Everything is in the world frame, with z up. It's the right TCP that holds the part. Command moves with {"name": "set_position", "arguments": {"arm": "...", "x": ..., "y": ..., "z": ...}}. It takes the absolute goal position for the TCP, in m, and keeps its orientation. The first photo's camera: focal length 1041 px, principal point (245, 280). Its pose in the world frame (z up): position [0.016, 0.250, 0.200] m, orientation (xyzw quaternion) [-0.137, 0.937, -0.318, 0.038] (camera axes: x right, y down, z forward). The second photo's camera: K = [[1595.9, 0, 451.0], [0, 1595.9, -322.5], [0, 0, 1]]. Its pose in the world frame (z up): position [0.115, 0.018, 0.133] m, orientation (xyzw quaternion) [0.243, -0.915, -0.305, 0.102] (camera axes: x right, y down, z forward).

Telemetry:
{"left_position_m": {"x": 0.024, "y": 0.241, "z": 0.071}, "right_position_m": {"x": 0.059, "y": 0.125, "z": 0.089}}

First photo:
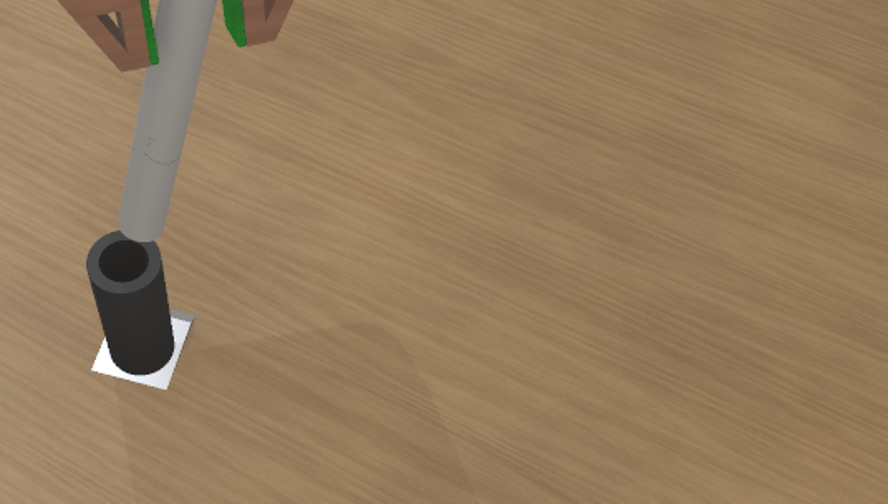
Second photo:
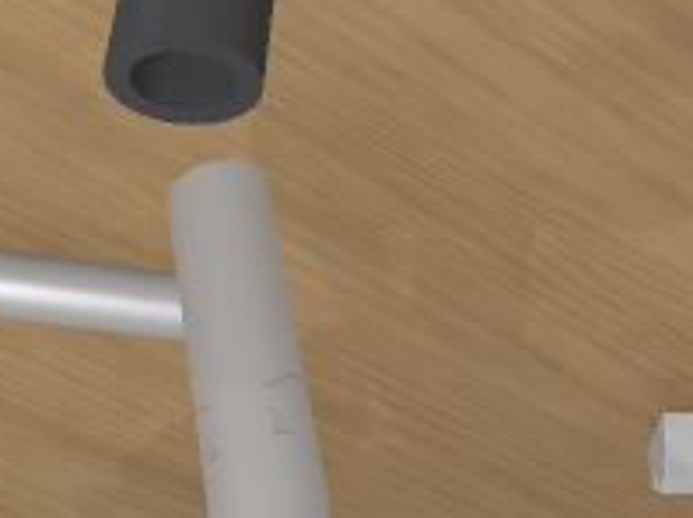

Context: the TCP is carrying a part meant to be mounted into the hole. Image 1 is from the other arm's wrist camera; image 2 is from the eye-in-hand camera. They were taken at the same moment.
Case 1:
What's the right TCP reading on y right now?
0.125 m

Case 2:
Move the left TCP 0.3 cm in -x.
{"name": "set_position", "arguments": {"arm": "left", "x": 0.021, "y": 0.241, "z": 0.071}}
